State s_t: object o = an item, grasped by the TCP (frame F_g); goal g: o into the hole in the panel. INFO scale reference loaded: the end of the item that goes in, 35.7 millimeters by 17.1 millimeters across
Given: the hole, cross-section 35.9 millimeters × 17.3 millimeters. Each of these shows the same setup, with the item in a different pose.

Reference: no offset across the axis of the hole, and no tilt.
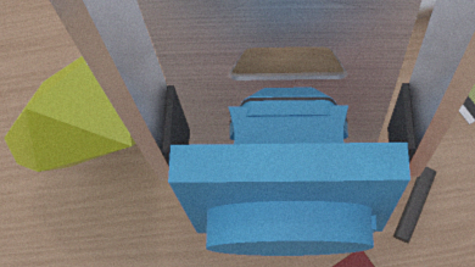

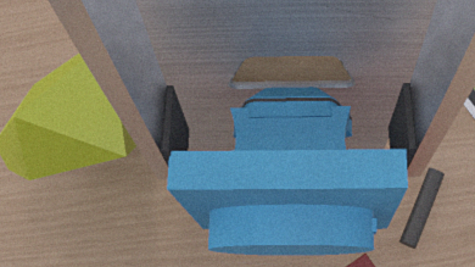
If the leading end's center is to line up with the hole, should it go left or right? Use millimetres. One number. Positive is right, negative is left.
0.1
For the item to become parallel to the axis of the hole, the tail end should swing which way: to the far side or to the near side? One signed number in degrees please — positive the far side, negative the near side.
-1
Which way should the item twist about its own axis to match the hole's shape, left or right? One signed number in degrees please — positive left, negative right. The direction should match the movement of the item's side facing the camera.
-3
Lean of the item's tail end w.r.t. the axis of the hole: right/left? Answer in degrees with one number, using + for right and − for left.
-1
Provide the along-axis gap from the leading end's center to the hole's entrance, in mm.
3.0

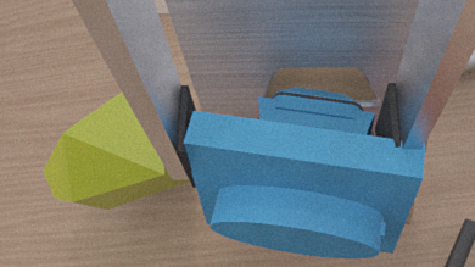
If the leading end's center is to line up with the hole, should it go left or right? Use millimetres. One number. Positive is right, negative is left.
0.0
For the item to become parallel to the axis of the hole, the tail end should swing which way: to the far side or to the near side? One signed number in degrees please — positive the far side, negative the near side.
0
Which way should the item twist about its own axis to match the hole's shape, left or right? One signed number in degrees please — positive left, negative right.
5
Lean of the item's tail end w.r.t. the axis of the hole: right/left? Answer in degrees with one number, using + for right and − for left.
-7
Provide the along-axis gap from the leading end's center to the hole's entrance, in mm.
5.0

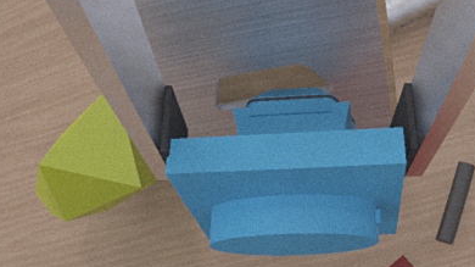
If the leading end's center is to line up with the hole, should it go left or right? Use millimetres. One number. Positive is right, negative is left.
-7.5
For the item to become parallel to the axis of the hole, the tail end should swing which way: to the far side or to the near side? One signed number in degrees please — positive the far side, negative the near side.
5
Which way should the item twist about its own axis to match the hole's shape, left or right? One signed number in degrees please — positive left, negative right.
6
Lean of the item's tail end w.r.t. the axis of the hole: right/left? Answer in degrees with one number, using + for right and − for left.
-4
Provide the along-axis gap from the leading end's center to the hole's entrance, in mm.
3.3

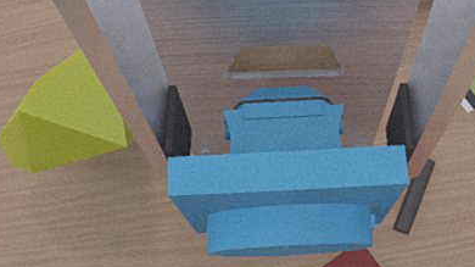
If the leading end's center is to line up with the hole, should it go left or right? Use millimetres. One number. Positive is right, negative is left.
0.9
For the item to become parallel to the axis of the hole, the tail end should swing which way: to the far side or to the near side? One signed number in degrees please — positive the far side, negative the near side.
-2
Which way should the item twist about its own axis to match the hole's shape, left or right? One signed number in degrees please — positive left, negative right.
0
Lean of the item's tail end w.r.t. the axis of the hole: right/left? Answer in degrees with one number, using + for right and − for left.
1
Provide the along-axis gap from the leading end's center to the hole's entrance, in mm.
10.0

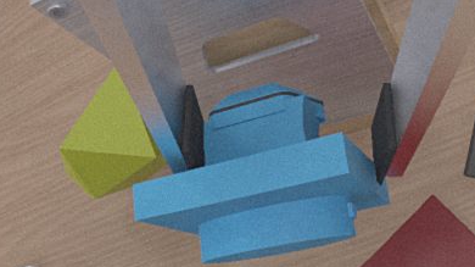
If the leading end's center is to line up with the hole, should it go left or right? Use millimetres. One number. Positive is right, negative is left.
1.0
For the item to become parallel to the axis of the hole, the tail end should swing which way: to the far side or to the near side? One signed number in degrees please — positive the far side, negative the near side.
-3
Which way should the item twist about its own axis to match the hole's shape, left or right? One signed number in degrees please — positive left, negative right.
0
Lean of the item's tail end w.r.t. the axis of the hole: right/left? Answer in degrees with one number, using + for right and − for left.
0
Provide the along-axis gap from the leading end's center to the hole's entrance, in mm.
15.6

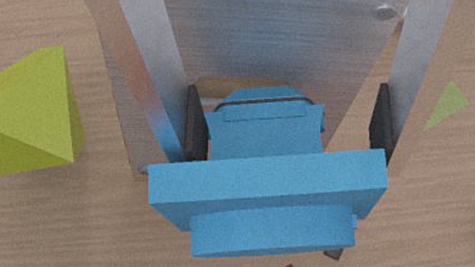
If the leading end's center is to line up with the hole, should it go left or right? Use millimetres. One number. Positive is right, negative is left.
-6.5
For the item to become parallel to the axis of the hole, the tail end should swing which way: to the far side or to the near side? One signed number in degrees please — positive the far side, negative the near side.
-5
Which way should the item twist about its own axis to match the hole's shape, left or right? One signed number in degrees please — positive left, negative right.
-9
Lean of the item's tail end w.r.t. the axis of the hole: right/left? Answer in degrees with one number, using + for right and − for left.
3
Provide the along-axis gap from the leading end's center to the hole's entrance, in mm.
3.0

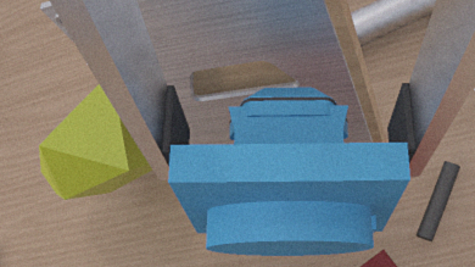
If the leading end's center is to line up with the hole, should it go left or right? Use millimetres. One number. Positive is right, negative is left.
-15.8
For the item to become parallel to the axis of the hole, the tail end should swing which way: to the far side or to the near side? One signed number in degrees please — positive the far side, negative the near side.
-1
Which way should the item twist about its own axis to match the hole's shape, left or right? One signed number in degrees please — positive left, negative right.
15
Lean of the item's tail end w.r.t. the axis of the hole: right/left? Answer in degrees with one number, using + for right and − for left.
0
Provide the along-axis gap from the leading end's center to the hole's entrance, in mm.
11.2
